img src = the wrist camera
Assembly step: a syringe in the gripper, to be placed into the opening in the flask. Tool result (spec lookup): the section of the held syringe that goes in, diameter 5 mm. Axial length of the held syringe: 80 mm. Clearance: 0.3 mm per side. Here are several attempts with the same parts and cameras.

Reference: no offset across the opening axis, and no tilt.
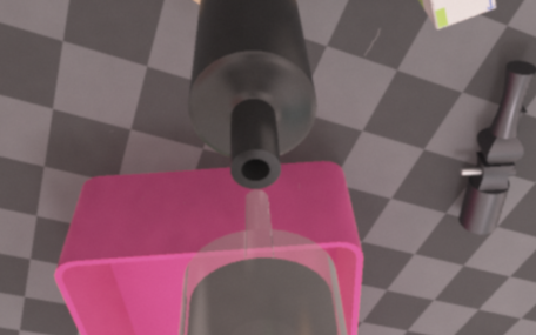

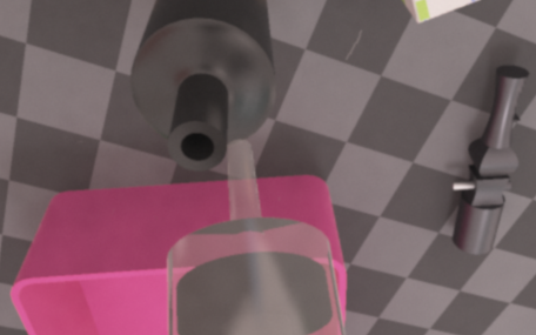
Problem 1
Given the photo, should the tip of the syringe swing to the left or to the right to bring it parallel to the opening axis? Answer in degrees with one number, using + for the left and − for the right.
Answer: -6
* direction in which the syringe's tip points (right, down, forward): [-0.12, -0.85, 0.51]

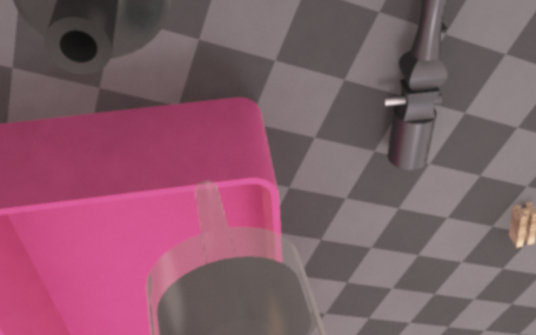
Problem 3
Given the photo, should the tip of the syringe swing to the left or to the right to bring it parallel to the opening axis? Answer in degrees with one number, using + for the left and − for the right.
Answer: -6
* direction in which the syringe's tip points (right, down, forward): [-0.25, -0.69, 0.68]

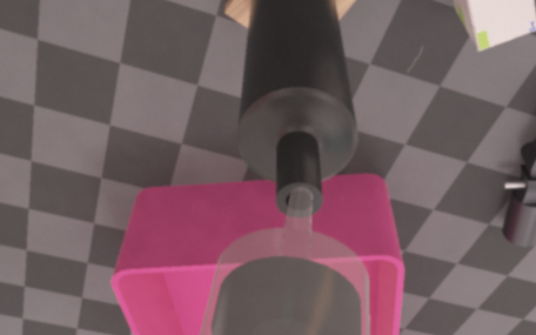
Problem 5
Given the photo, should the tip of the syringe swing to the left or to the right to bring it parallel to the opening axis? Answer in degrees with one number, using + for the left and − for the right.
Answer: 6
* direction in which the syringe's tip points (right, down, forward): [0.10, -0.67, 0.74]
